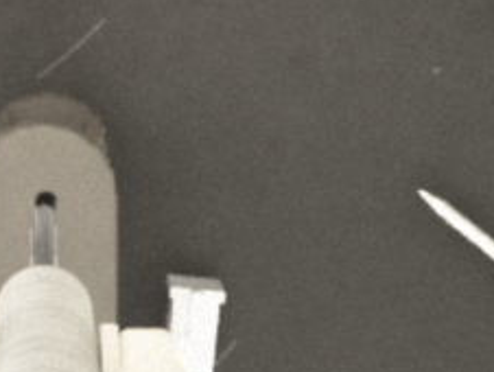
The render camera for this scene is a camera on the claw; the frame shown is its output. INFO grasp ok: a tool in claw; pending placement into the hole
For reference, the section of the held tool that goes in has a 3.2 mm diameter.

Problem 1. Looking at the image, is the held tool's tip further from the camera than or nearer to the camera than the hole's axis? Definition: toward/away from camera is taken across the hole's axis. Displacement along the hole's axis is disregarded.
nearer

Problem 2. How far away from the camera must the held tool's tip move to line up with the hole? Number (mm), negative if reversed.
4.6

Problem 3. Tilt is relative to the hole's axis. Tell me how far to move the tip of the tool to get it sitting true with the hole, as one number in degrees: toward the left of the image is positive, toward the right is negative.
-2°

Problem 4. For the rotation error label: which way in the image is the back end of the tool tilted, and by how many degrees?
Right, 2°
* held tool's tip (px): [43, 205]
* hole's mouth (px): [46, 202]
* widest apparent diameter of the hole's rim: 22 px
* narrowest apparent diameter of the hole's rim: 22 px
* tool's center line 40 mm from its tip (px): [43, 338]
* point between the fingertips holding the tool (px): [43, 371]
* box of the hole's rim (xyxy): [35, 191, 57, 212]
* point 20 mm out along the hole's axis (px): [42, 247]
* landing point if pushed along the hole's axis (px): [46, 174]
